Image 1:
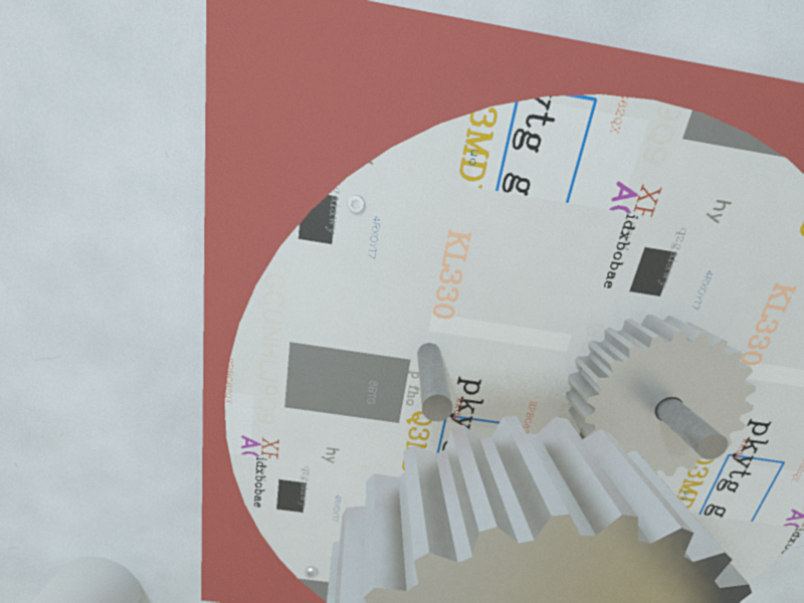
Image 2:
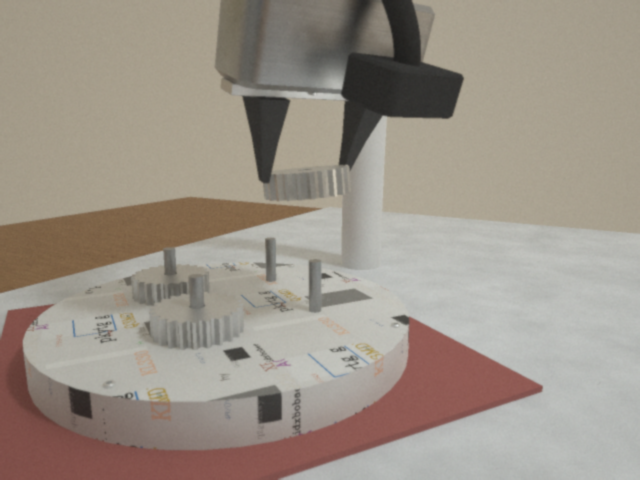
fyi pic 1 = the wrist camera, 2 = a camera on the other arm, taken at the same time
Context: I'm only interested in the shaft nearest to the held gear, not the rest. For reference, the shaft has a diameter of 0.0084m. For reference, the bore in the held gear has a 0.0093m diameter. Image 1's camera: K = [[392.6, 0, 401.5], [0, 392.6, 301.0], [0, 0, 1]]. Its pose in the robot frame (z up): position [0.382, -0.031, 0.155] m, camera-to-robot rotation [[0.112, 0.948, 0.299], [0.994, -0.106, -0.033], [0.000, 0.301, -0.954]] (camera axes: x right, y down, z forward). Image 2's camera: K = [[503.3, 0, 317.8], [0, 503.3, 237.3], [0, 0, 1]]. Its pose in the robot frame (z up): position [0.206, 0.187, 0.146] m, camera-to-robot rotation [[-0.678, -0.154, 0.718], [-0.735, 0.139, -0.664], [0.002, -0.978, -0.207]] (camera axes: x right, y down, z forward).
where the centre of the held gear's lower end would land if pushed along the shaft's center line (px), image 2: [307, 262]
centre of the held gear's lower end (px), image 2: [307, 194]

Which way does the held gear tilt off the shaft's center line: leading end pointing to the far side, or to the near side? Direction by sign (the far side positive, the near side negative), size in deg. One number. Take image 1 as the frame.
-4

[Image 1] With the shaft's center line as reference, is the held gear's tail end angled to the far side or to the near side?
far side
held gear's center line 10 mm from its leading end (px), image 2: [306, 178]
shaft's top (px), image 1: [437, 408]
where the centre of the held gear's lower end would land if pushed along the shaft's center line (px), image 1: [461, 404]
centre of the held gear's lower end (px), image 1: [501, 554]

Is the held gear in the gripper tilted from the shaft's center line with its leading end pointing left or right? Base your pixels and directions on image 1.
left

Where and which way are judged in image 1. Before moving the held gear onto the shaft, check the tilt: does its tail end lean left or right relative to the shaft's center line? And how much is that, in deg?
right, 3°
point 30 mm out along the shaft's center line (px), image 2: [315, 215]
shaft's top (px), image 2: [315, 260]
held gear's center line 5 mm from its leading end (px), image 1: [511, 586]

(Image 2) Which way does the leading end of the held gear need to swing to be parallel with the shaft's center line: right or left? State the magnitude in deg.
left, 5°

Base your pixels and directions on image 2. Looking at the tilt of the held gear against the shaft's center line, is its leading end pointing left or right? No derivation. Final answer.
right
